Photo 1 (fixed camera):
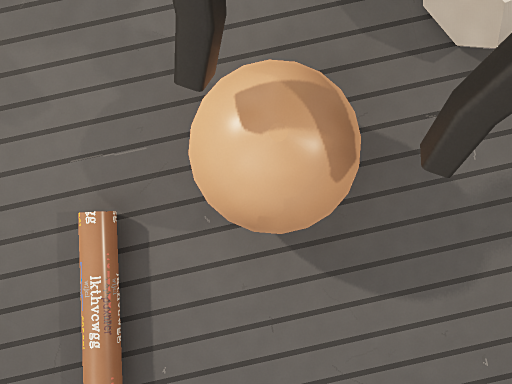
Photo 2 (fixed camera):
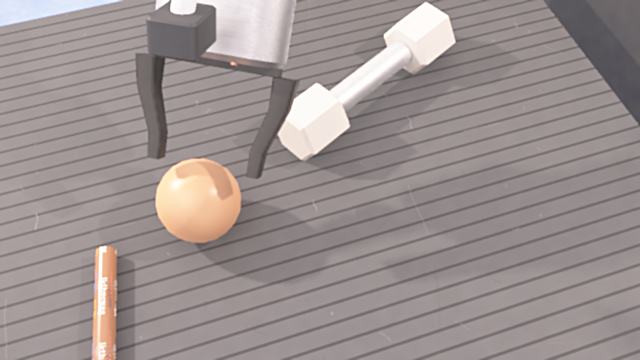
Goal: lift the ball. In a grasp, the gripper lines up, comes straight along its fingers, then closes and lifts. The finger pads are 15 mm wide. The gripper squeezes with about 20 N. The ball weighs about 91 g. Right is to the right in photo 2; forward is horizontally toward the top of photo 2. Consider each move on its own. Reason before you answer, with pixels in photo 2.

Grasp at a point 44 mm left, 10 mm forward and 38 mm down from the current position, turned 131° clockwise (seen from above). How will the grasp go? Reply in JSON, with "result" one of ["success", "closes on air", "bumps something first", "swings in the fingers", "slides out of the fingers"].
Open fingertips: [119, 204] and [194, 163]
Their height above the table: 37 mm
Way in: a finger hits the ball at [212, 174].
Answer: {"result": "bumps something first"}

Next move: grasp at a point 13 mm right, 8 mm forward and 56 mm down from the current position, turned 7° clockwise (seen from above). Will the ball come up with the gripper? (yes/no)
Open fingertips: [194, 186] and [269, 210]
Their height above the table: 19 mm
Way in: a finger hits the ball at [195, 164].
Answer: no

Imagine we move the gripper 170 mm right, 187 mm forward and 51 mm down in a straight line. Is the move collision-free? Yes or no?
Path of the gripper's tip: [204, 166] to [406, 38]
Height above the table: 75 mm to 23 mm
After 204 mm, a finger hits the dumbbell at [419, 38].
Answer: No
